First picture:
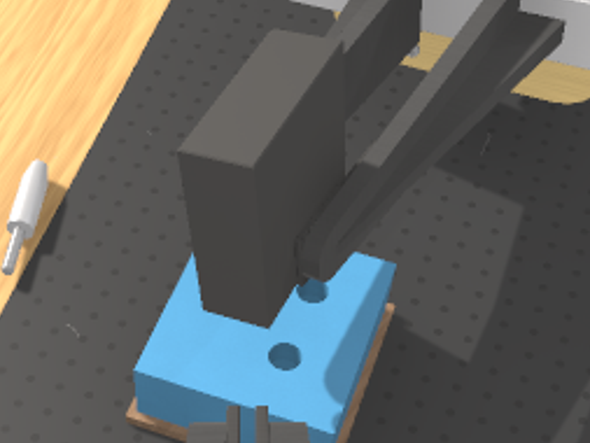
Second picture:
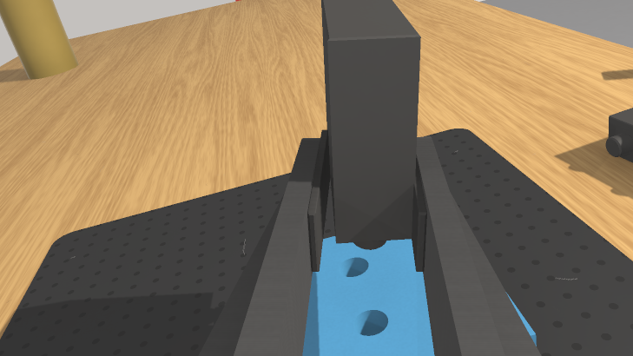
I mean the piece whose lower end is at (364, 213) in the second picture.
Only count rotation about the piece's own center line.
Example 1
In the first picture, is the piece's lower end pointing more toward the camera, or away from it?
Away

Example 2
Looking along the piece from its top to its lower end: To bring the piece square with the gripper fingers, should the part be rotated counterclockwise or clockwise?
Clockwise

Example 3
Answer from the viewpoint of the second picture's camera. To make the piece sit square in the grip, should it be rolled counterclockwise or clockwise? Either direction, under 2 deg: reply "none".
Clockwise

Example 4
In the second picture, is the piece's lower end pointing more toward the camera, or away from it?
Away

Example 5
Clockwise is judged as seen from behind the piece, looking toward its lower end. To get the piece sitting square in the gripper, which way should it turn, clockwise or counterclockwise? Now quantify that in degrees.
6 deg clockwise

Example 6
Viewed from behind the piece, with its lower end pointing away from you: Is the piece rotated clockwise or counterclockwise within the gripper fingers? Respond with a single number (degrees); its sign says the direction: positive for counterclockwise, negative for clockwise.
6
